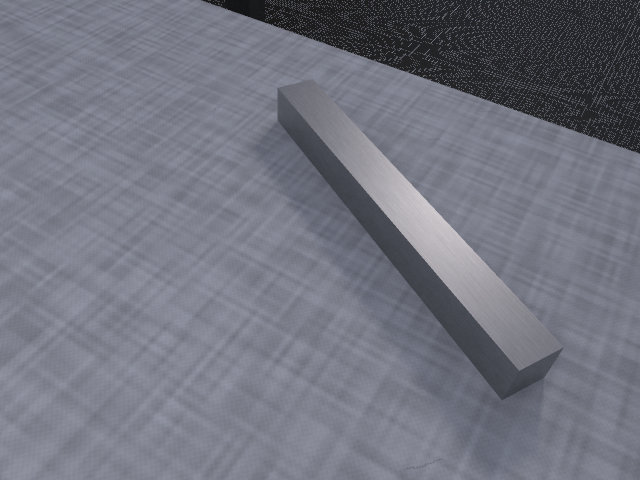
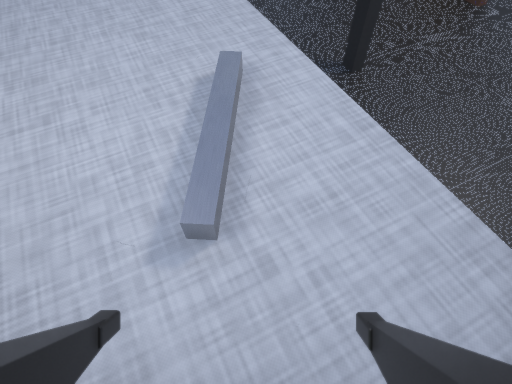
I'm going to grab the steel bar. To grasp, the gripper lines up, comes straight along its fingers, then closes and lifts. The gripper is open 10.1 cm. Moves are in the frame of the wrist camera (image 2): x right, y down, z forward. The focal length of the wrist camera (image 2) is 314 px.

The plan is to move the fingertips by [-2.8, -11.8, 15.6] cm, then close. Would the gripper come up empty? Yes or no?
No

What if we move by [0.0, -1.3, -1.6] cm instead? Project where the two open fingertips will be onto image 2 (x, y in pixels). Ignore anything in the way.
[102, 302] and [369, 304]

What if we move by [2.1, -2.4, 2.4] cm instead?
[182, 254] and [382, 255]
